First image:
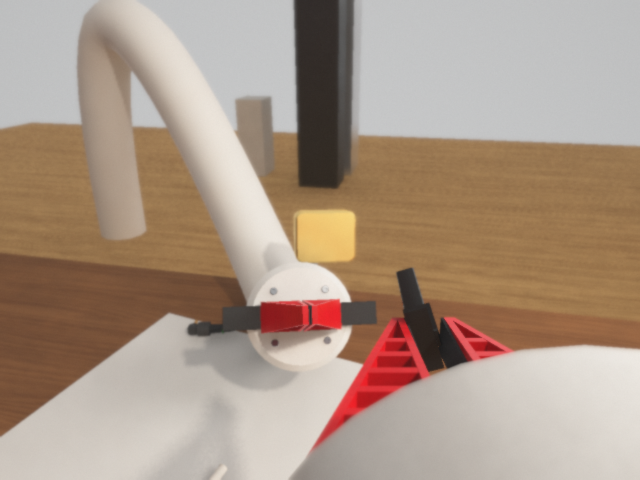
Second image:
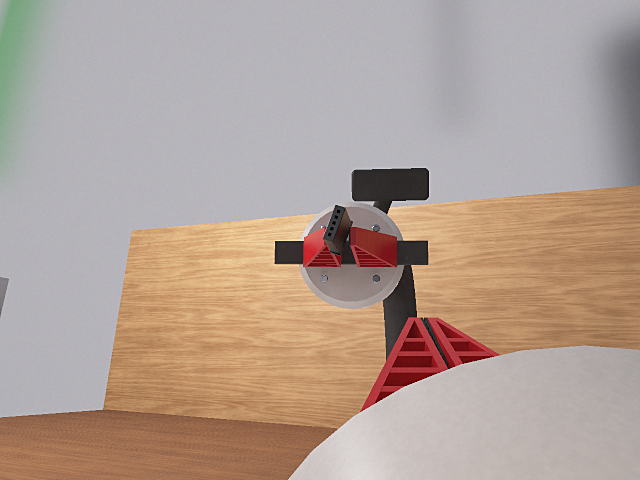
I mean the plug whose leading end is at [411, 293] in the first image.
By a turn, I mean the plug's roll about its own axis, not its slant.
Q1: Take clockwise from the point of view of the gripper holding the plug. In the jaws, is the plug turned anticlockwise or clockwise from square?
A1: anticlockwise

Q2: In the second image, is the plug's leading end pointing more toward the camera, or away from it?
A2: toward

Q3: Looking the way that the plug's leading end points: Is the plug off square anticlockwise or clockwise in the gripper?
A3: anticlockwise
